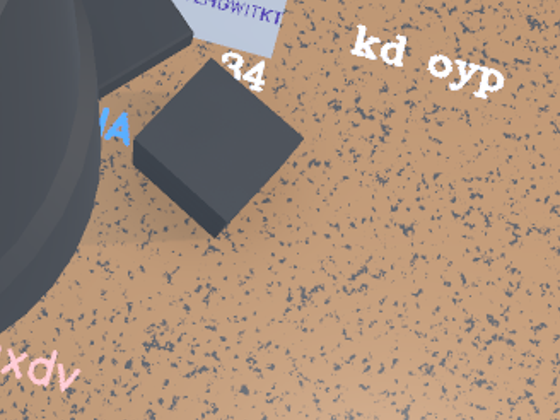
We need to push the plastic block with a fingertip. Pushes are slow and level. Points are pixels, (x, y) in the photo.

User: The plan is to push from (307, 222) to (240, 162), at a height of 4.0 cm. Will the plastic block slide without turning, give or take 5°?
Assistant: Yes
